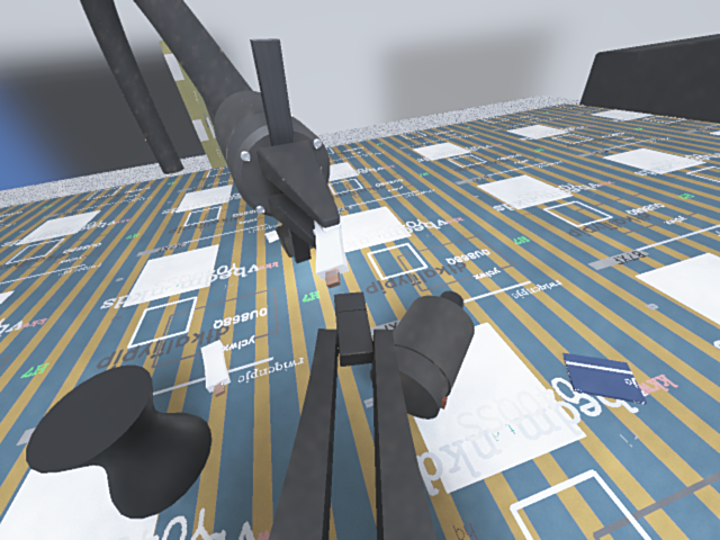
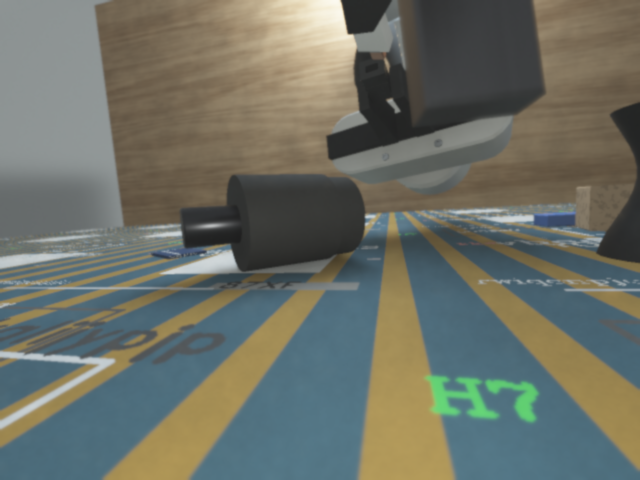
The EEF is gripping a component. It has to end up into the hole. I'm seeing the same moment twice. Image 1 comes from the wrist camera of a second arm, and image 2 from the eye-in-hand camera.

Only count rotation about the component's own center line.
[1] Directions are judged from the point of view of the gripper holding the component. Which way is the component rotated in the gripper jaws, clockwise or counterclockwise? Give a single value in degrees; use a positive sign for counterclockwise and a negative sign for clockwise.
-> -22
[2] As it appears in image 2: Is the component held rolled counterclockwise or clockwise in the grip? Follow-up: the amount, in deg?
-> Clockwise, 22 deg
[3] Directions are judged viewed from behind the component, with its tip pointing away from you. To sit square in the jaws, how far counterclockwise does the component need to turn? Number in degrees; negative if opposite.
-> 22
